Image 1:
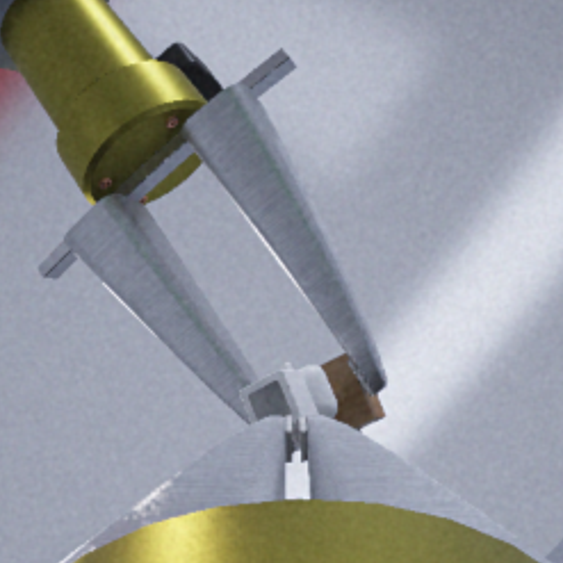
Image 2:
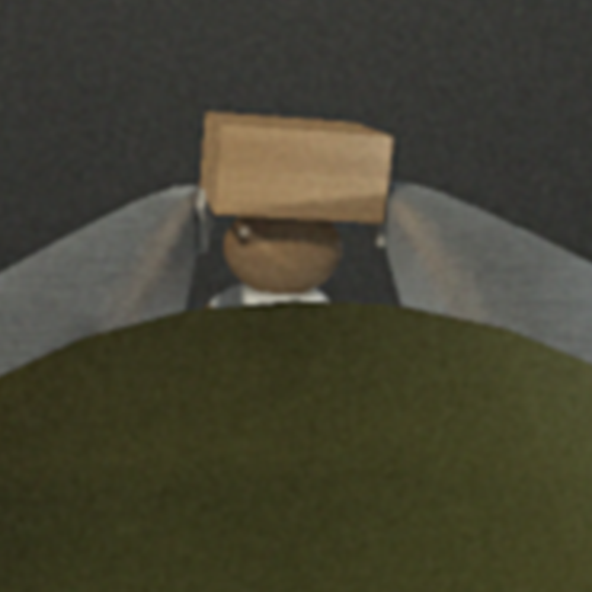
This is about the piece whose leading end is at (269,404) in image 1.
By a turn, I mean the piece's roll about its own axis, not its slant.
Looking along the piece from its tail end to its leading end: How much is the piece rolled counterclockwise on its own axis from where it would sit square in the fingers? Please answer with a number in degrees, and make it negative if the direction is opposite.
11
